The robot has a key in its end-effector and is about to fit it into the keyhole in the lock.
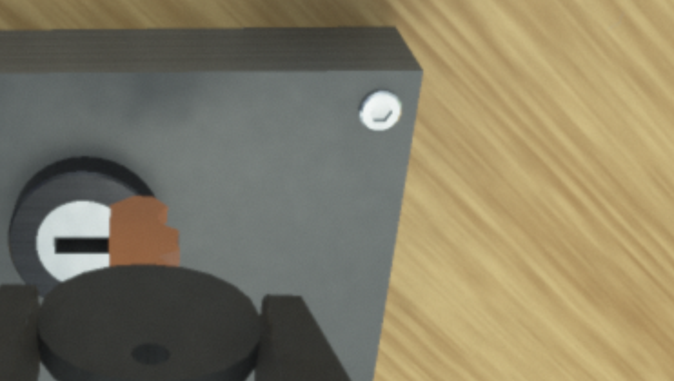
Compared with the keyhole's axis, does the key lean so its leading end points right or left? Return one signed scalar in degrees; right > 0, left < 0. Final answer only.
-3
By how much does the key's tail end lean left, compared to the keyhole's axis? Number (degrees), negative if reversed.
-3
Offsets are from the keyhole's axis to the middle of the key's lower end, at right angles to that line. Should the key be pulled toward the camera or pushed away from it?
pushed
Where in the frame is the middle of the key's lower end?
(142, 204)
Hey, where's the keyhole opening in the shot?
(84, 245)
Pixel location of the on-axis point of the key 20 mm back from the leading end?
(145, 276)
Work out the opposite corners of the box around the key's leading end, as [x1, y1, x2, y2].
[132, 196, 152, 212]
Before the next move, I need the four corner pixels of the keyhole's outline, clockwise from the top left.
(53, 236), (115, 237), (115, 254), (54, 253)
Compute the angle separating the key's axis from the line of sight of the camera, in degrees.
25
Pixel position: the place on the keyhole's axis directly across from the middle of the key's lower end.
(77, 289)
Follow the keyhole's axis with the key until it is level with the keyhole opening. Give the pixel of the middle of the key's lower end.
(145, 163)
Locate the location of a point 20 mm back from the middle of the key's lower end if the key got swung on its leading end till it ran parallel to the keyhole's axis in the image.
(137, 276)
